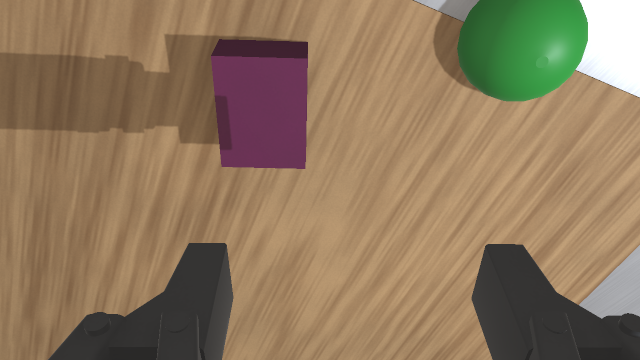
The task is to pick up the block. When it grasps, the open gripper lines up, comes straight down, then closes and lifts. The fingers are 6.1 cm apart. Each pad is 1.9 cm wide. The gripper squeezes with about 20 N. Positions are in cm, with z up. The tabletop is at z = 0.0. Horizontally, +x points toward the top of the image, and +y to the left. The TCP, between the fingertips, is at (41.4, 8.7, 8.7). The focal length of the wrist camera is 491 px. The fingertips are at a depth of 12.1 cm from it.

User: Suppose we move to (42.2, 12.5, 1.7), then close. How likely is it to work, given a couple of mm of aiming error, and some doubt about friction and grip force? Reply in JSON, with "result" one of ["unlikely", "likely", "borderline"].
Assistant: {"result": "borderline"}

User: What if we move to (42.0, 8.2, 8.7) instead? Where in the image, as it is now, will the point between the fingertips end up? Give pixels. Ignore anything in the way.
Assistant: (374, 255)

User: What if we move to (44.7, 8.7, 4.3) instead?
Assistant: (348, 76)
